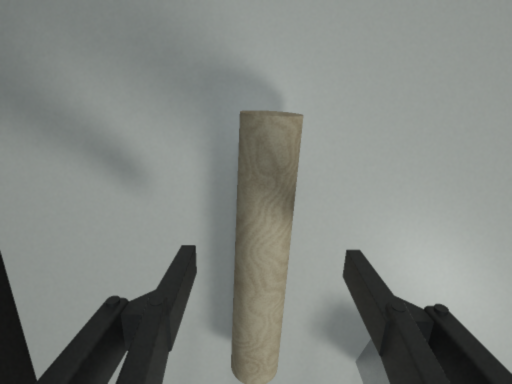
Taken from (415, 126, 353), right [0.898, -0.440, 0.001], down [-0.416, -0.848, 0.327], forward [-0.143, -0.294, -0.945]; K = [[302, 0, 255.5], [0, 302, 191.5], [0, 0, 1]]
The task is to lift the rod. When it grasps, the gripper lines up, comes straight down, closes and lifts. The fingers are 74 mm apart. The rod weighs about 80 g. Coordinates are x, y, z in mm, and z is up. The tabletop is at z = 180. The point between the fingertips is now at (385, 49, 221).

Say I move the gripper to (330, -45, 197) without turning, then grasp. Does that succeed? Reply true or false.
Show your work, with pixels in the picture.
Open fingertips: (201, 377) and (307, 379)
Their height above the table: 17 mm
Way in: clear.
Between the pads: nothing. They close 4 mm to the side of it.
Answer: false
